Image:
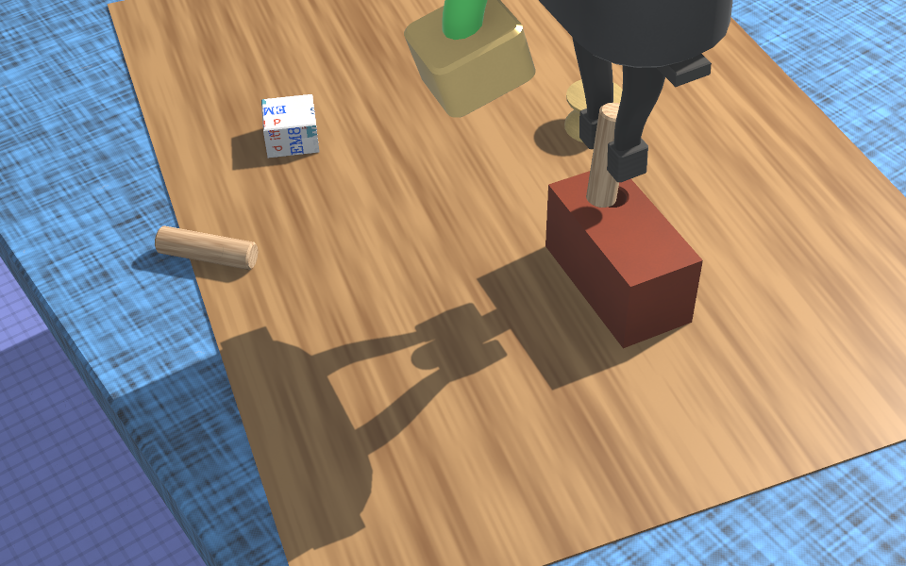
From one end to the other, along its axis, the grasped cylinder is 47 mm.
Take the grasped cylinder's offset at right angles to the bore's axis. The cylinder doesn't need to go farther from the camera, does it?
Yes, it does.
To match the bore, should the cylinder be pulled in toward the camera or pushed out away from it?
Pushed out
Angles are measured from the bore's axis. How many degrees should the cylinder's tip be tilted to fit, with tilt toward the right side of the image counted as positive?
3°
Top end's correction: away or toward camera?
toward
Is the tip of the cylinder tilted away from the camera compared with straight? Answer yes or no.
no
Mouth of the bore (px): (611, 195)
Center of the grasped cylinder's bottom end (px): (600, 199)
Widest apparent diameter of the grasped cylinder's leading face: 26 px
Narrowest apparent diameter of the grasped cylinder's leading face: 16 px
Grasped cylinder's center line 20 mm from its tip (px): (606, 162)
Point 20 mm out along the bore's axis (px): (615, 161)
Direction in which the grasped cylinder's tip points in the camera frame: [-0.05, 0.73, 0.68]
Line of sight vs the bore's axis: 49°
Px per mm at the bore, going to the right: 2.3
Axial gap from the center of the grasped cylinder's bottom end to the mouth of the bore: 6.4 mm
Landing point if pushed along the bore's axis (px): (599, 210)
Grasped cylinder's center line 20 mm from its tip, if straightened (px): (604, 164)
